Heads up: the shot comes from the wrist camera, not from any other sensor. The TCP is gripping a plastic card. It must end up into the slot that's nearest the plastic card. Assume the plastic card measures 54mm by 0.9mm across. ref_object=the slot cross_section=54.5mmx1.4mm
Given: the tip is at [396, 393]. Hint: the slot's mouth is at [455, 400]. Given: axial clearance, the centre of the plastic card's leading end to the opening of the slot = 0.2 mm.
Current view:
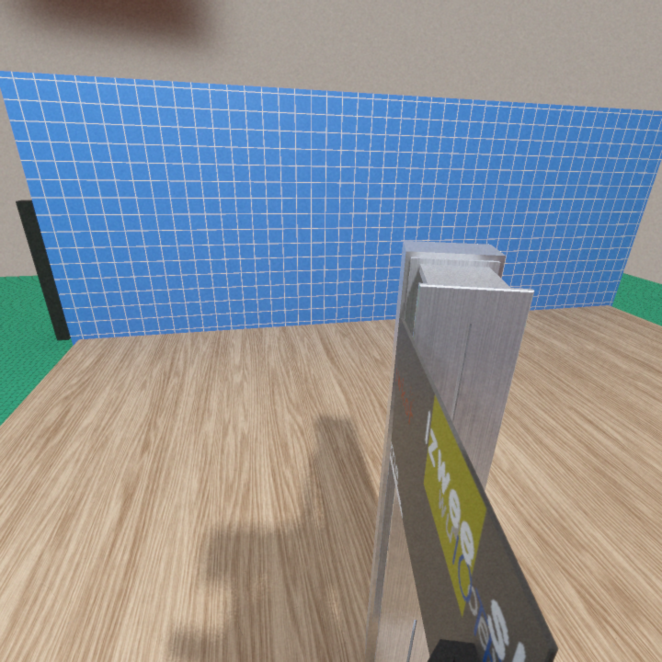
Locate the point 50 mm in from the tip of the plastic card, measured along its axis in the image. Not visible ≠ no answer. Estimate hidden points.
[433, 524]
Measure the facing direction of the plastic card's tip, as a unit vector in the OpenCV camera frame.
[0.00, -0.40, 0.92]
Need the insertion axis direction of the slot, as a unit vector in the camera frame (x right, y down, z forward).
[0.12, -0.40, 0.91]
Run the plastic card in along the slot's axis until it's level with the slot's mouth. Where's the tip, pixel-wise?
[396, 393]
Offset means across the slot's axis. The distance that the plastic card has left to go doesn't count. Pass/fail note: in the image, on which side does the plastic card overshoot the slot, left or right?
Left
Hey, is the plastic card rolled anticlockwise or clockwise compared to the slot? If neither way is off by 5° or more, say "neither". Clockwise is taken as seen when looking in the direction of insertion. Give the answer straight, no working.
neither
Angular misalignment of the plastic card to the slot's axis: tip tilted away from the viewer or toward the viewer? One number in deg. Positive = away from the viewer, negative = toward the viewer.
-2
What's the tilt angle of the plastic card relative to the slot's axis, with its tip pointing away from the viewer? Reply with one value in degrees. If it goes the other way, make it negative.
-2
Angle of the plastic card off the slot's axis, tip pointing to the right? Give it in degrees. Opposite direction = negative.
-7
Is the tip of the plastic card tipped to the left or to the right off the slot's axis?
Left
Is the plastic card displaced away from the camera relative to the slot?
No
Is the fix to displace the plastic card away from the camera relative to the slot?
Yes
